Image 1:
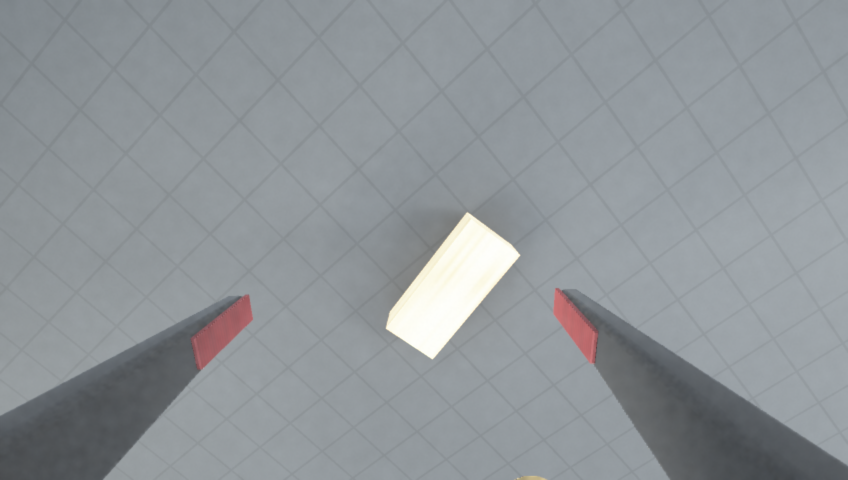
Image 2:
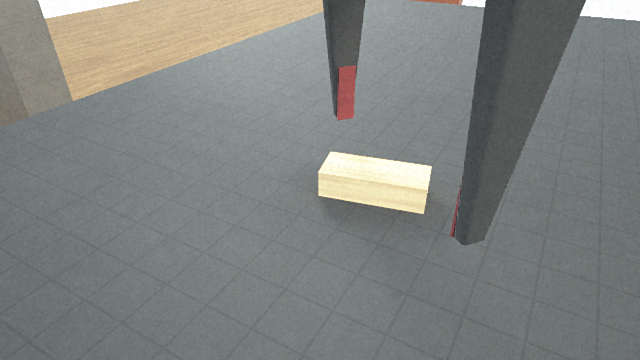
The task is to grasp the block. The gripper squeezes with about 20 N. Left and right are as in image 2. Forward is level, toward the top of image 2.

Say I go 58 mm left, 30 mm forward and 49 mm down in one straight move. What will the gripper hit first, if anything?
The table
